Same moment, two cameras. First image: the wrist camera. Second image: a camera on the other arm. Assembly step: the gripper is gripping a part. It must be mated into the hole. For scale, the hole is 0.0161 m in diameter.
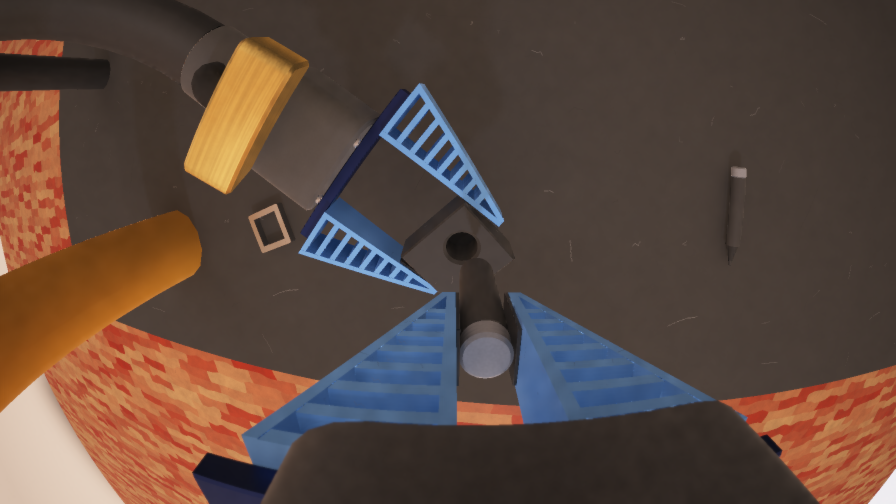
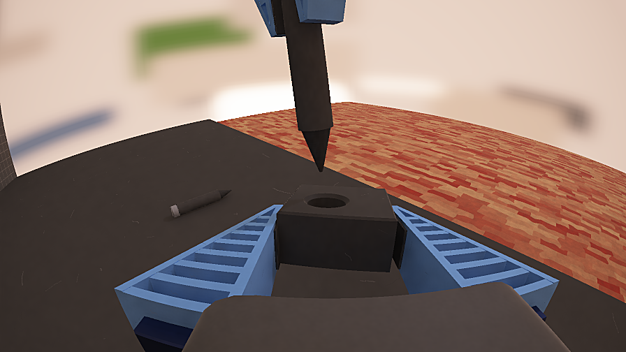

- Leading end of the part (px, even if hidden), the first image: [474, 261]
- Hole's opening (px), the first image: [461, 248]
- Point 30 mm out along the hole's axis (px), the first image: [463, 277]
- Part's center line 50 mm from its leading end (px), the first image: [480, 302]
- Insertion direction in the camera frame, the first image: [0.02, -0.44, 0.90]
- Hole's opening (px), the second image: [326, 200]
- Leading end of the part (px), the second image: [321, 171]
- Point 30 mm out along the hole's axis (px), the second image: [328, 126]
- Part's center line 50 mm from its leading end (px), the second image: [306, 51]
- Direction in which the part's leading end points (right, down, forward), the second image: [0.12, 0.93, 0.34]
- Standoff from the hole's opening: 11 mm
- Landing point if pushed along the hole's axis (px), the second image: [320, 195]
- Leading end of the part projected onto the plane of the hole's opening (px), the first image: [473, 251]
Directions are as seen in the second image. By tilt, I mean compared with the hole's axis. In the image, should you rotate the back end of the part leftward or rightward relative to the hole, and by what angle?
Rightward, 7°
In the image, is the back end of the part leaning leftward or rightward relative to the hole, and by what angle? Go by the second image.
Leftward, 7°
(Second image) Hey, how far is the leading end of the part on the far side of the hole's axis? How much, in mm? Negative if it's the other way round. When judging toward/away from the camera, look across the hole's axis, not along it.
+6
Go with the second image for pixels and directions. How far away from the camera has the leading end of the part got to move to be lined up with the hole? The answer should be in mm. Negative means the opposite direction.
-6
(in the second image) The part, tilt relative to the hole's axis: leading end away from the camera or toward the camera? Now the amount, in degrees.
Away, 8°
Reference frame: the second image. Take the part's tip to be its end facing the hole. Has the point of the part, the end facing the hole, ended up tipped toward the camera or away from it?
Away from it
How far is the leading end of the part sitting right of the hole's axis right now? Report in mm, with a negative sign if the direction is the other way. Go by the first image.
+6
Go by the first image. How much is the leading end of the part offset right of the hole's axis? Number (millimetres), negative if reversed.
+6
